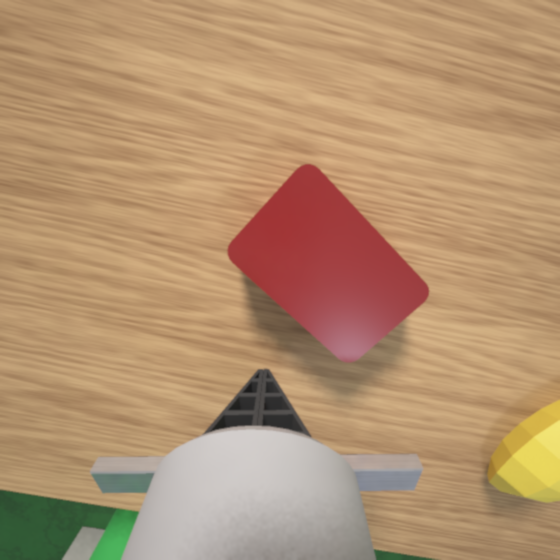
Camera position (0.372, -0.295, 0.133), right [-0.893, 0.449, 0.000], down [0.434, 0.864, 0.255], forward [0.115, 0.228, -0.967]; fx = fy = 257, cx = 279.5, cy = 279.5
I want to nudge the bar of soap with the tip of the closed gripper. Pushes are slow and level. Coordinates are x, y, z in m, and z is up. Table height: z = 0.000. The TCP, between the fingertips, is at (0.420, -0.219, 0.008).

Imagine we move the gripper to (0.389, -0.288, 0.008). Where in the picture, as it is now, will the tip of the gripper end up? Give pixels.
(253, 242)

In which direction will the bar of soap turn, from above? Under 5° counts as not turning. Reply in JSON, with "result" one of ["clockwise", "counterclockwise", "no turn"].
{"result": "clockwise"}

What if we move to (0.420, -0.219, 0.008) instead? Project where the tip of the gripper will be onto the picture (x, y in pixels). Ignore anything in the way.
(264, 377)
